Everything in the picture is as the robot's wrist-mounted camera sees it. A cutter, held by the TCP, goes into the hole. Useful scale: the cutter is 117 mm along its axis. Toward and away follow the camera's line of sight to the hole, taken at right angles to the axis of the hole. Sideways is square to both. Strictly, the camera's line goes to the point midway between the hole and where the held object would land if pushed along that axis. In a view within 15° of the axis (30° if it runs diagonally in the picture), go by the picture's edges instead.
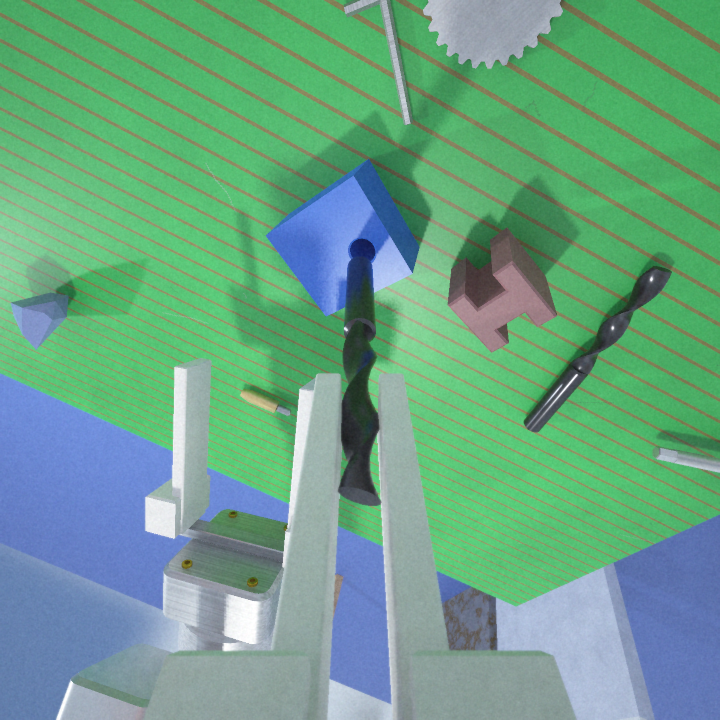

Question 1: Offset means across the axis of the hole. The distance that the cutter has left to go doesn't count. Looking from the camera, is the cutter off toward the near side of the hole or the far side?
Far side

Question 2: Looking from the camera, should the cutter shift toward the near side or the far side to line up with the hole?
Near side

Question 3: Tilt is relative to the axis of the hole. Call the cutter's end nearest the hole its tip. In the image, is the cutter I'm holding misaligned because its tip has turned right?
No

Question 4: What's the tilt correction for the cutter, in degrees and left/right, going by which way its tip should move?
11° right

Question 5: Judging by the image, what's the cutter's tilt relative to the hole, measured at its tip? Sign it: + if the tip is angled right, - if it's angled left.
-11°

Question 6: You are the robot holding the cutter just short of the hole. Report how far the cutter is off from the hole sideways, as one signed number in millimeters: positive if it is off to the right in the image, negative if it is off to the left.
+2.2 mm
